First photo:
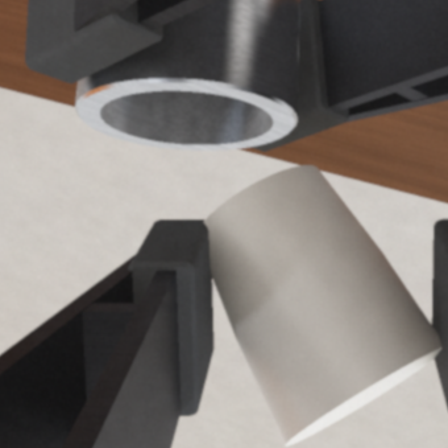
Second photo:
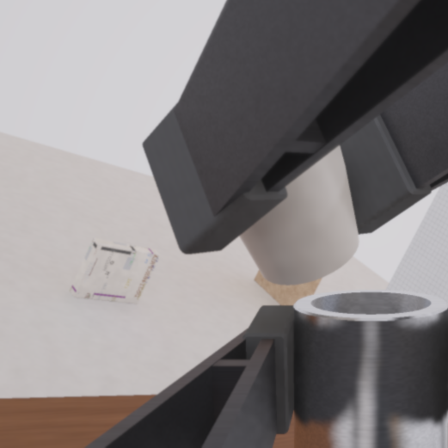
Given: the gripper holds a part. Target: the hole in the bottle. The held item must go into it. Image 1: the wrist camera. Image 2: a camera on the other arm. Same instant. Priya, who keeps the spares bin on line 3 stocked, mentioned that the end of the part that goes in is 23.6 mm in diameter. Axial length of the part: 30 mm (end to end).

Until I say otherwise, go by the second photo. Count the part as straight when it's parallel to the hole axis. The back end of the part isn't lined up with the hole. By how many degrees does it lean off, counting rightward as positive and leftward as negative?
-16°
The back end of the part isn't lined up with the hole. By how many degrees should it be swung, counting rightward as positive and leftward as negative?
+16°
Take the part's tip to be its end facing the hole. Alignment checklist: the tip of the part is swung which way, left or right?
right
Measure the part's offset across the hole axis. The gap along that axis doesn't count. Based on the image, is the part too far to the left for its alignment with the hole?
Yes
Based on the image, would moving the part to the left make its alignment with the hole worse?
Yes
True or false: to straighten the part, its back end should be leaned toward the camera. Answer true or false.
false
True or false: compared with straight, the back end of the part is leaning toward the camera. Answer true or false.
true
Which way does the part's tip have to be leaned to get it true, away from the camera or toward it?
Toward
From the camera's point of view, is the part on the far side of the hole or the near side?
The near side
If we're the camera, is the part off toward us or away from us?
toward us
